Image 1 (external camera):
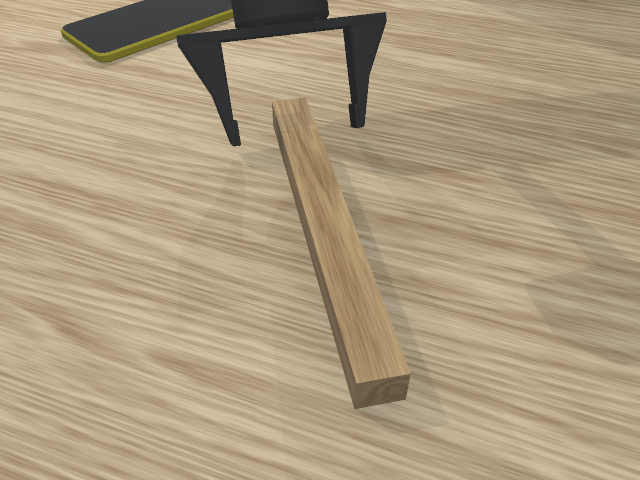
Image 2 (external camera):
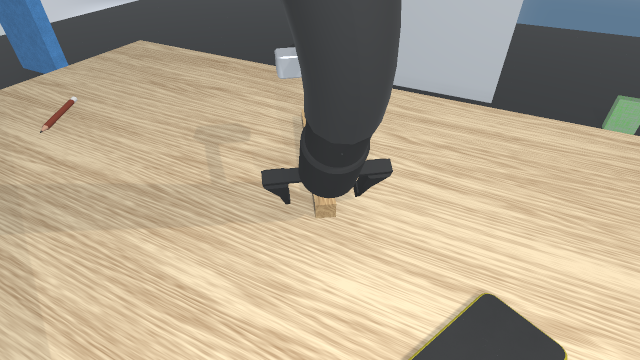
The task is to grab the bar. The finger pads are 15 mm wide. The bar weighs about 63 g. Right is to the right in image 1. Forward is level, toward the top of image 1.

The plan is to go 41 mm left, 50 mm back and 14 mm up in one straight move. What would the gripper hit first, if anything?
The bar
